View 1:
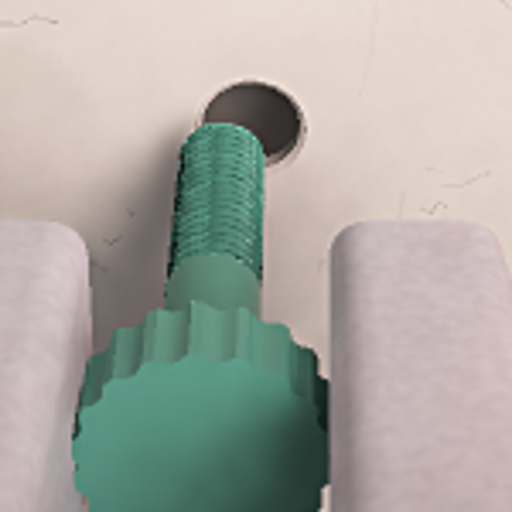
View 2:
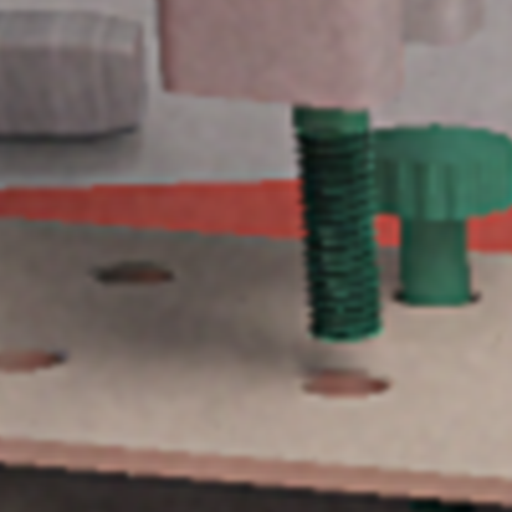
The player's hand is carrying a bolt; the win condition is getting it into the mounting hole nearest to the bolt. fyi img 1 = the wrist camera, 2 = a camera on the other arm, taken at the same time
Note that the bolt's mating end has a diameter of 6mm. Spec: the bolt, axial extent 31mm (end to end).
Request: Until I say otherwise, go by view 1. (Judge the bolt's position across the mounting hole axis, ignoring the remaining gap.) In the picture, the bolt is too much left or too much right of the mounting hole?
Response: Too much left
